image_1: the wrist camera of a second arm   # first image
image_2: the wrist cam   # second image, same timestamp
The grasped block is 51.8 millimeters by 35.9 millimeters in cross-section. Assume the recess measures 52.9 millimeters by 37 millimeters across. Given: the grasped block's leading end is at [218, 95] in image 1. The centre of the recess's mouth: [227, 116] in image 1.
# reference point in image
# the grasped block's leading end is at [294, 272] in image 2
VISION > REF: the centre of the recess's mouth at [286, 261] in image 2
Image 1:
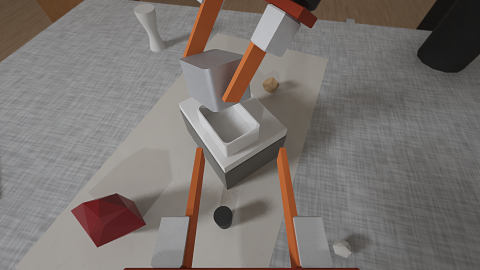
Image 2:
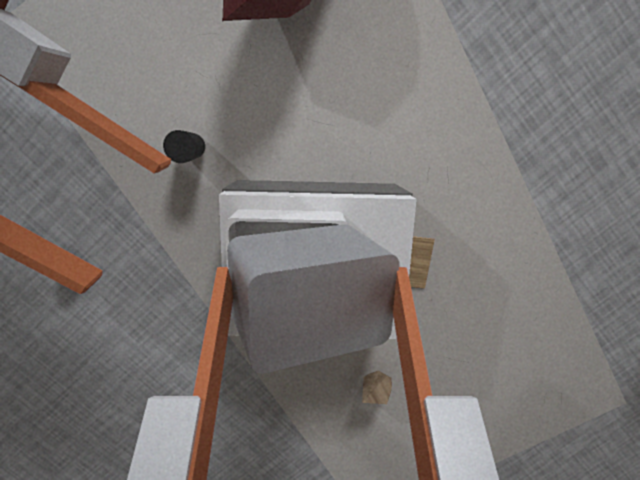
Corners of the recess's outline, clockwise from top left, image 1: [197, 107], [228, 92], [259, 125], [225, 144]
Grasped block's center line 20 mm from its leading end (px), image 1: [214, 72]
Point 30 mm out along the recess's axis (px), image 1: [225, 93]
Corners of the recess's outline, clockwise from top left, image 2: [228, 220], [345, 223], [341, 299], [230, 296]
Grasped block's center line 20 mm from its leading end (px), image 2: [313, 296]
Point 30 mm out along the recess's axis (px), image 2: [281, 285]
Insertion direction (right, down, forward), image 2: [0.00, -0.27, 0.96]
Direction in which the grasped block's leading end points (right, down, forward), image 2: [-0.37, -0.35, 0.86]
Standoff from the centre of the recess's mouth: 26.0 mm
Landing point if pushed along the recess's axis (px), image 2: [296, 253]
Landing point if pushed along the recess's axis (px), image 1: [221, 114]
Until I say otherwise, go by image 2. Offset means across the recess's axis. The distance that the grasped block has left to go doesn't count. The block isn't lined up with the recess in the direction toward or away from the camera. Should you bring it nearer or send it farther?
Farther
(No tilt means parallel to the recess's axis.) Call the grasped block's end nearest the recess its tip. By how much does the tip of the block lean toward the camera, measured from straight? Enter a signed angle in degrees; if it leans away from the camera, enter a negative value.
3°
